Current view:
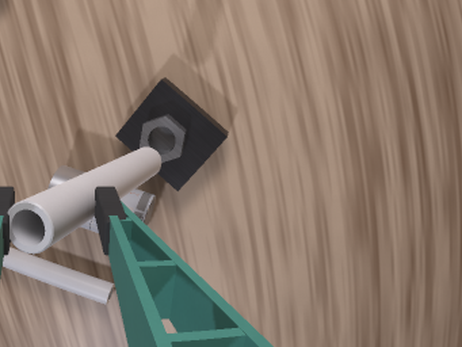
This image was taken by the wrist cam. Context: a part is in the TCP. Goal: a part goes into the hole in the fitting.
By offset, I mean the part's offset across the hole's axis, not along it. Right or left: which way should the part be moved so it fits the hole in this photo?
right
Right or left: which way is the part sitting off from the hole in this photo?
left
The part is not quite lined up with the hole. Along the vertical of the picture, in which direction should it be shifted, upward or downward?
Upward
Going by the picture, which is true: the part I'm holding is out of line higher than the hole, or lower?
lower
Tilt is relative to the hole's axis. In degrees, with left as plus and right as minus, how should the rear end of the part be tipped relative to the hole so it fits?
-3.4°
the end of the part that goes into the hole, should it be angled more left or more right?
left
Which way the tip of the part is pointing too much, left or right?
It points too much to the right.
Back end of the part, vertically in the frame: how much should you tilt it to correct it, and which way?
4.9°, down
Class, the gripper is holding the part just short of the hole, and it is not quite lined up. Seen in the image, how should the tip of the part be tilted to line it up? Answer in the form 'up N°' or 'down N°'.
up 4.9°
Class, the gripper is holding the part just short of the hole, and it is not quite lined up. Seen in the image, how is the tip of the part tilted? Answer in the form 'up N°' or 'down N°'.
down 4.9°
